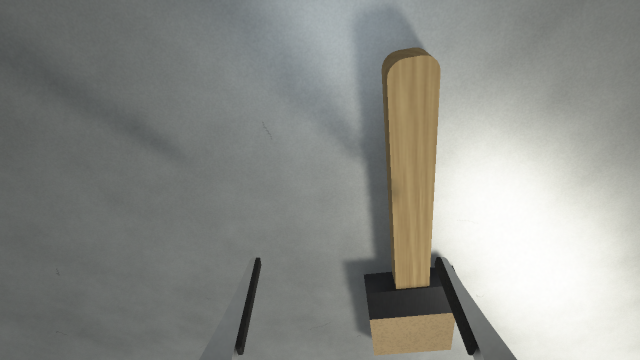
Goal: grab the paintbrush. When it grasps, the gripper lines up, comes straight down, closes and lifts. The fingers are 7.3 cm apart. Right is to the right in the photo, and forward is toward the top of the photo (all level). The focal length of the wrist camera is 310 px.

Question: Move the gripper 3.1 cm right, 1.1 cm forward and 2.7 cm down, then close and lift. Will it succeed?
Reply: Yes
